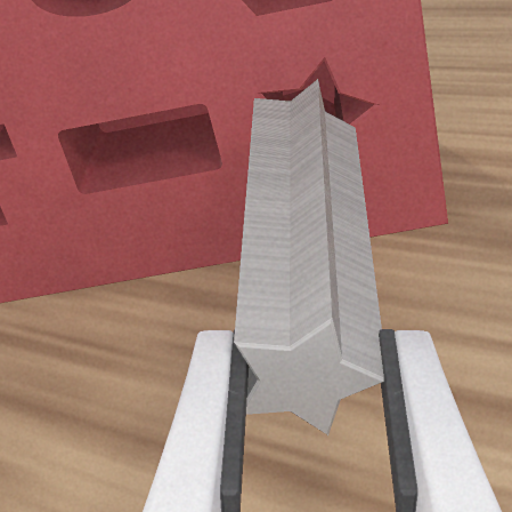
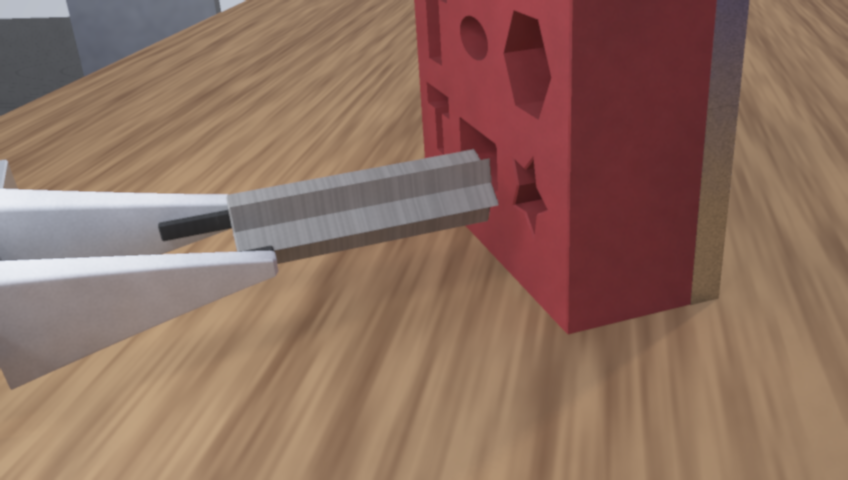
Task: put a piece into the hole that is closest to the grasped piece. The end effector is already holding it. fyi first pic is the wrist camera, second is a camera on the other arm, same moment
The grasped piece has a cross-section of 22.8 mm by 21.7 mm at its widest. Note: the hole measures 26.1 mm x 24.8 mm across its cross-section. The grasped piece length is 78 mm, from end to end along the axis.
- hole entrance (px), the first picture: [316, 117]
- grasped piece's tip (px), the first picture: [299, 126]
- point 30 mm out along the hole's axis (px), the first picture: [323, 181]
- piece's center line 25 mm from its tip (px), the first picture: [300, 187]
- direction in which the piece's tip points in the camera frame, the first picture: [0.00, -0.54, 0.84]
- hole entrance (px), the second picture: [527, 194]
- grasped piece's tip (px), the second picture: [485, 184]
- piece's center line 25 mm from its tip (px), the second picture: [408, 199]
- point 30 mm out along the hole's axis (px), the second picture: [436, 211]
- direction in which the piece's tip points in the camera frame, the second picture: [0.95, -0.20, 0.22]
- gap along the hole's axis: 0.0125 m
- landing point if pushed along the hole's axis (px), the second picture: [522, 177]
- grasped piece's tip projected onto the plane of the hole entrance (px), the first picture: [298, 102]
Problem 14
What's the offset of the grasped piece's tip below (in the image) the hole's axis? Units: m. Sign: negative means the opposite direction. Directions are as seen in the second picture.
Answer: -0.0054
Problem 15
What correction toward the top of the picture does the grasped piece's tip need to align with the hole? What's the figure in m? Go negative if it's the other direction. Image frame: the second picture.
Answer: -0.0054
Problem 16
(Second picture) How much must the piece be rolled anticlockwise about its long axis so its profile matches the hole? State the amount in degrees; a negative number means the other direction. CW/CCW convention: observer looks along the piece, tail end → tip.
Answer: 11
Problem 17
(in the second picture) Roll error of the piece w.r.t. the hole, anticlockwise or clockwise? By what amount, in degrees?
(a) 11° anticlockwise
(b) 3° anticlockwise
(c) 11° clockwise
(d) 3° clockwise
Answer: c
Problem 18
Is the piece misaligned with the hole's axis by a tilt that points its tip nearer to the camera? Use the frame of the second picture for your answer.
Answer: yes
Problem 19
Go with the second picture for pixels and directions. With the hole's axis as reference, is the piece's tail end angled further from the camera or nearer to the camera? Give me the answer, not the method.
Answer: further
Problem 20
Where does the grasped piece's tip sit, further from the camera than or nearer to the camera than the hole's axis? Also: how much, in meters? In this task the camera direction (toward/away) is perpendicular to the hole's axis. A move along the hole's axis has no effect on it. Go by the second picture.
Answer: 0.0013 m further
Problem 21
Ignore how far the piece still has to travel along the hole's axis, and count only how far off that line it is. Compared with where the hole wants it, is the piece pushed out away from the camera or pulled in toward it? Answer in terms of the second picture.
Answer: Pushed out
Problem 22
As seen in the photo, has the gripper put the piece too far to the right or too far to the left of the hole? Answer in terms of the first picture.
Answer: It has put it too far to the left.
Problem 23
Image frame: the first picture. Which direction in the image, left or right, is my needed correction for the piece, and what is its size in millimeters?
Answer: Right, 3.8 mm
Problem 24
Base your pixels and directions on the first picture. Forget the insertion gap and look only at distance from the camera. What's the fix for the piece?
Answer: Move it away from the camera.
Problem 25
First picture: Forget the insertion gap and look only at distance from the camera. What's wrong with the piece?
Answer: Too close to the camera.
